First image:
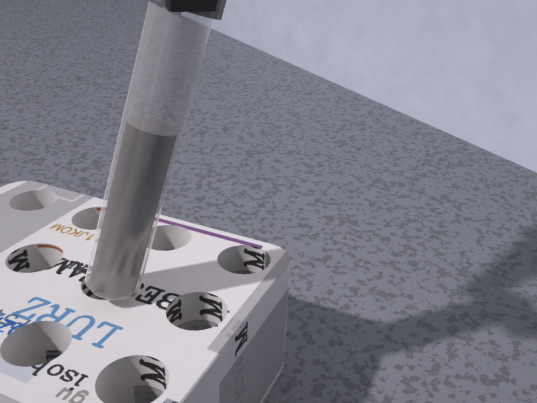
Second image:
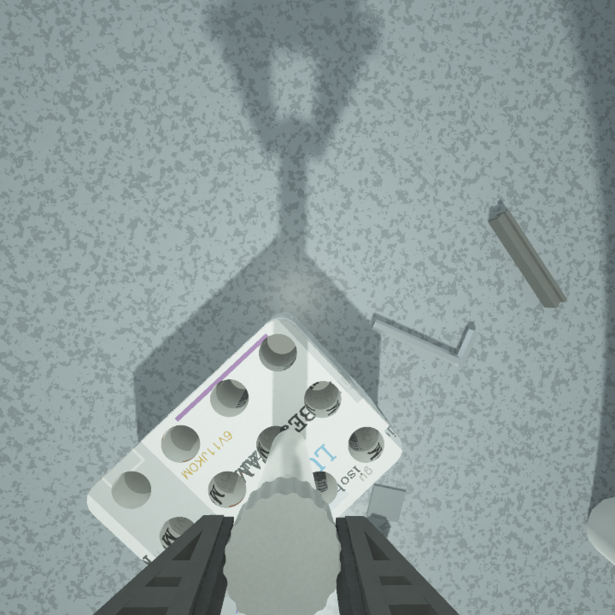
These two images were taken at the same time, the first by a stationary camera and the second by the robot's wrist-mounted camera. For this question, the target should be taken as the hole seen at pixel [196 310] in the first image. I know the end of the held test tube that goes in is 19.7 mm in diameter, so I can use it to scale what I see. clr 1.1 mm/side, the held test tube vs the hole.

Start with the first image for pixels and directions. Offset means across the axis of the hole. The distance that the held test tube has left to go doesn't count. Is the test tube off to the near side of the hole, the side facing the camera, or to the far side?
far
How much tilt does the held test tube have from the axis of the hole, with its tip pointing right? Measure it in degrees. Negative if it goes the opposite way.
-17
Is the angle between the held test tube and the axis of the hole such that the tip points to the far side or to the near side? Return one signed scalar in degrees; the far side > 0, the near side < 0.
-2
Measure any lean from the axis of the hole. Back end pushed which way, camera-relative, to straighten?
Toward the camera.
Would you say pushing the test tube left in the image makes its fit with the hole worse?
Yes
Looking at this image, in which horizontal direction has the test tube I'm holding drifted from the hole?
To the left.
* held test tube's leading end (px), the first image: [112, 286]
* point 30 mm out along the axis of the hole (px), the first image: [194, 237]
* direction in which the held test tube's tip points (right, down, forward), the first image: [-0.31, 0.89, 0.34]
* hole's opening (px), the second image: [322, 399]
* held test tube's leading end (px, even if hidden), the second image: [289, 448]
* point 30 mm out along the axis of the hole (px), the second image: [328, 421]
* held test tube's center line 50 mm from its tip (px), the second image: [287, 473]
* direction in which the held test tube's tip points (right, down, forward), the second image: [-0.07, 0.25, 0.97]
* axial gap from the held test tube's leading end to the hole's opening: 3.8 mm
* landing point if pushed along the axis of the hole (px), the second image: [289, 444]
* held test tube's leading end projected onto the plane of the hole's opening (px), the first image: [113, 294]
